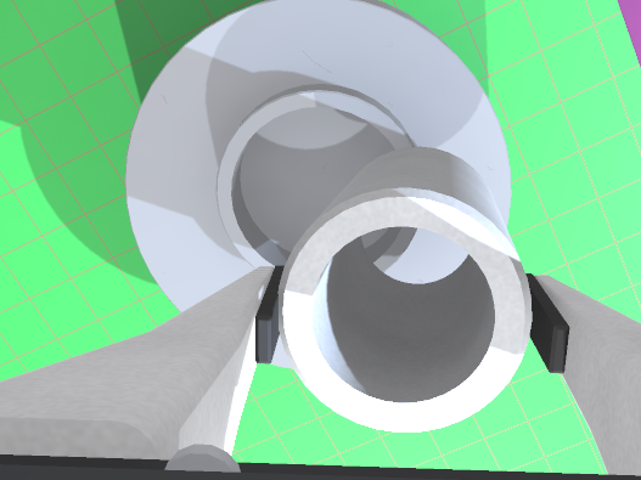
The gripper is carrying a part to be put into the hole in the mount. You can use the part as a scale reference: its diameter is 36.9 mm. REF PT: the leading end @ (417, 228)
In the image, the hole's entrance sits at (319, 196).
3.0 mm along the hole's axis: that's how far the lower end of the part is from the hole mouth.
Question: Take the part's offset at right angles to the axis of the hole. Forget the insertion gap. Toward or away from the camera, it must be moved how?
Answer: Toward the camera
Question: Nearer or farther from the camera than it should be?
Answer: farther
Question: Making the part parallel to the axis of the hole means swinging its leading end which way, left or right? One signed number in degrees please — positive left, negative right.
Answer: 5
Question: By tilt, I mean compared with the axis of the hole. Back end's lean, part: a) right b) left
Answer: b
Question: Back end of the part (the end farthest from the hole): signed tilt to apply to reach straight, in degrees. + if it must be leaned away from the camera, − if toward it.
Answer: 7°
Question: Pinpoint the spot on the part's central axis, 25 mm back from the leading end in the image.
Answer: (413, 250)
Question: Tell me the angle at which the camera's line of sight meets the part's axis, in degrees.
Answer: 10°
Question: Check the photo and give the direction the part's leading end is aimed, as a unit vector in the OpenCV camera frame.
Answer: [0.10, -0.26, 0.96]
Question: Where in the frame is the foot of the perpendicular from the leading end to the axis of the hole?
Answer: (319, 200)
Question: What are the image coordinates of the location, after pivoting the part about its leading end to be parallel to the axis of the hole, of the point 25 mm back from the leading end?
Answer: (424, 265)
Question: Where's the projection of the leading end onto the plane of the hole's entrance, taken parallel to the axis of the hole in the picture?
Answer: (416, 224)
